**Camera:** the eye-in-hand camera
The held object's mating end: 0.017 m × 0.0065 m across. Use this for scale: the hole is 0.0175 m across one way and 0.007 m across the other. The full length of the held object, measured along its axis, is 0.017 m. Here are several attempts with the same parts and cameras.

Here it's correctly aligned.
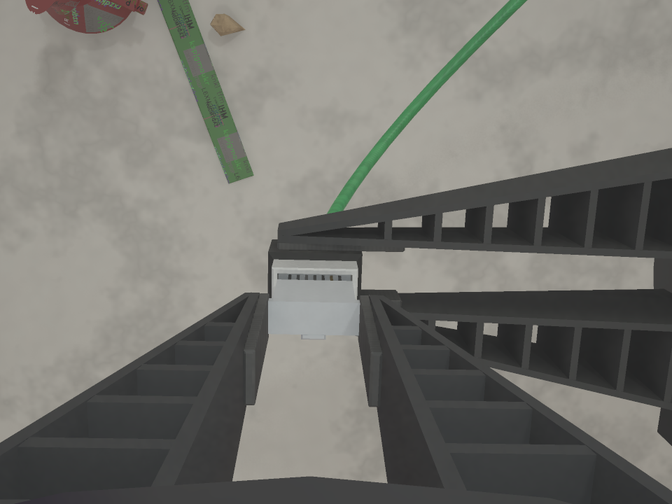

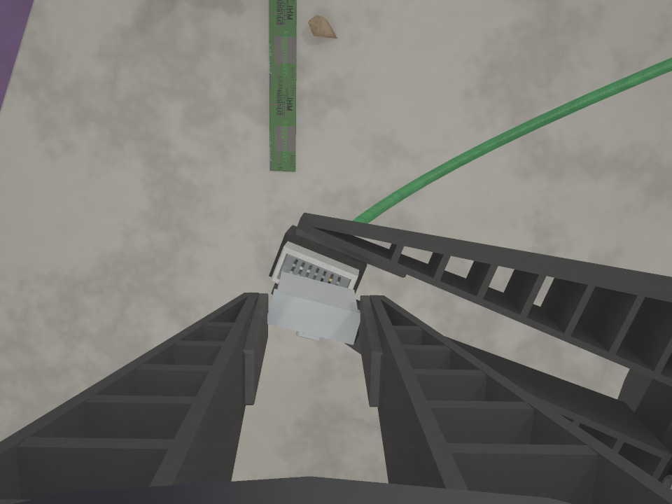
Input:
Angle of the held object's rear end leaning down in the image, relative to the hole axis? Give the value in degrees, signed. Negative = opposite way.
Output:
3
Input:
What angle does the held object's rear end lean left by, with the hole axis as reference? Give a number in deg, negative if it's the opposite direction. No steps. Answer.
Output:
-5
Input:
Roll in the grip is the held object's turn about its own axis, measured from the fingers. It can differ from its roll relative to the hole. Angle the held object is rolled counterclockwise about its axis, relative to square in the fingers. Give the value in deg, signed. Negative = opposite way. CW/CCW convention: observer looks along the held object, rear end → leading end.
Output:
-13
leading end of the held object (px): (314, 293)

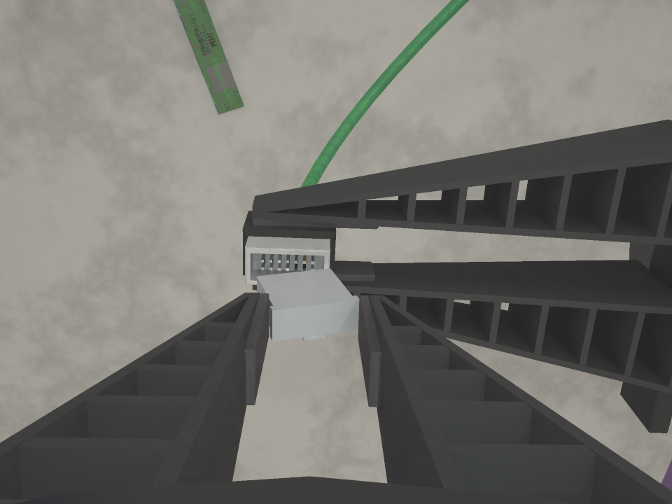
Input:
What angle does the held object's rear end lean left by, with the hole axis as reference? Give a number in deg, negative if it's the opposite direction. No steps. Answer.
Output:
-18
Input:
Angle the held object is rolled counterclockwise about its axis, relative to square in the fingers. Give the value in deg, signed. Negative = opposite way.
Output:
0
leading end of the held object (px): (293, 284)

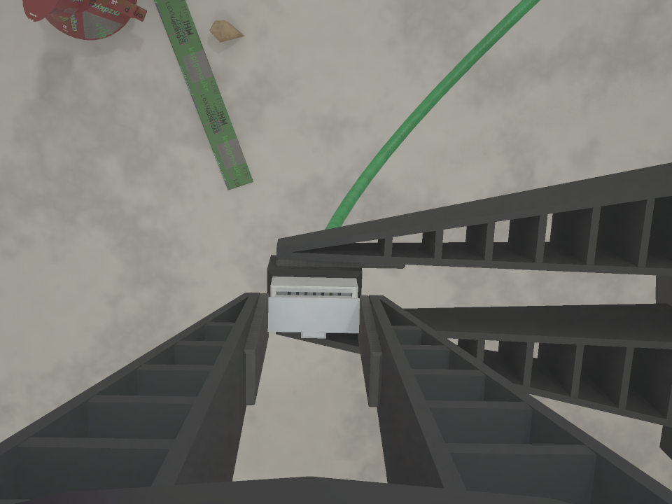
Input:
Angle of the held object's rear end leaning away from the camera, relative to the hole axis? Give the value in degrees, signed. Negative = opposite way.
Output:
-15
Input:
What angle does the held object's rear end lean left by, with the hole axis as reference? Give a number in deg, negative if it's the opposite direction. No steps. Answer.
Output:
-1
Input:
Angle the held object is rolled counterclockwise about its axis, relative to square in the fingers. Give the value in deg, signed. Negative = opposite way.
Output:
0
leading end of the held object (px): (313, 309)

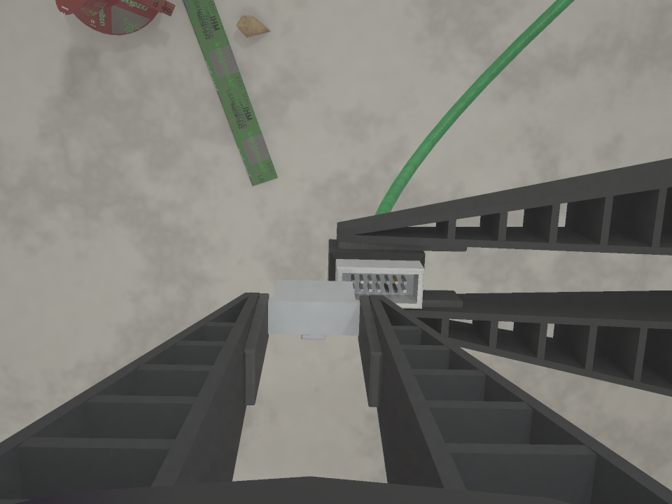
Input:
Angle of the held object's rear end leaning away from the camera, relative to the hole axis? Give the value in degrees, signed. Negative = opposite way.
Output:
0
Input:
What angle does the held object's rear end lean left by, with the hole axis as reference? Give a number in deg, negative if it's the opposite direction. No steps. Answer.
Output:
0
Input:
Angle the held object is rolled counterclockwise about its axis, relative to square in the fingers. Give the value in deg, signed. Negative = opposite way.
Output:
0
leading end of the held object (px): (314, 293)

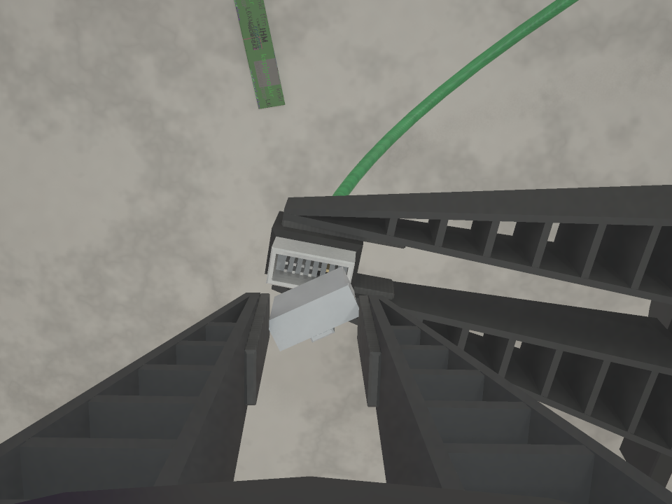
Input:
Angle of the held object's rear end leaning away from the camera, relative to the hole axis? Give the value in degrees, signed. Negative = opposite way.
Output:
-8
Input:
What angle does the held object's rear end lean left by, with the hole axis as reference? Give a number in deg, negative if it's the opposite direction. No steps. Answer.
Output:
-3
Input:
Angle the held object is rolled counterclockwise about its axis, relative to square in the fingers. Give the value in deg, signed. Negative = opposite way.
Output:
26
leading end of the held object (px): (314, 293)

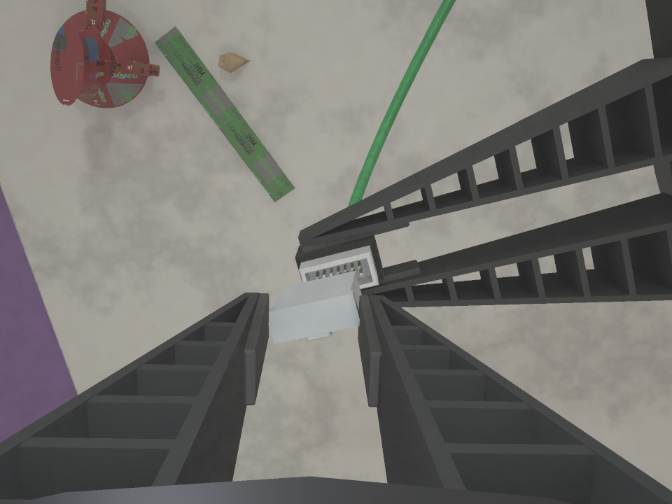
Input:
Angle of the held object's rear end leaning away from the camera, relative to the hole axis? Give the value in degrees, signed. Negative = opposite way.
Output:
1
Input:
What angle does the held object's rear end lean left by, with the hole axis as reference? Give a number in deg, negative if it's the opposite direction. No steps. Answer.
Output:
4
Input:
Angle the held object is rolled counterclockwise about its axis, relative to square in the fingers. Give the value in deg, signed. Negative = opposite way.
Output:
17
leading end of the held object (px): (322, 291)

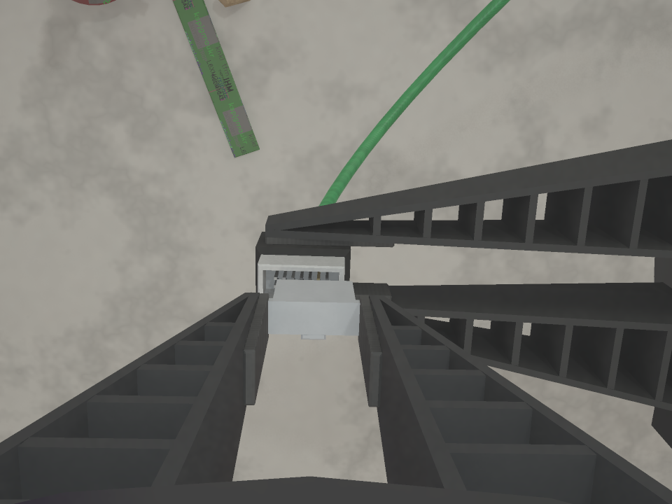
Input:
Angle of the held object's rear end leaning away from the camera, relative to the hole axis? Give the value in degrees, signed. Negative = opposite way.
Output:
-3
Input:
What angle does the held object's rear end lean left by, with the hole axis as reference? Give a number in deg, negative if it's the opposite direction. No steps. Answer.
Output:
-1
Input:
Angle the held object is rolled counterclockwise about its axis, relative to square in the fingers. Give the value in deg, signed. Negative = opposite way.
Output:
0
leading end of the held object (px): (314, 293)
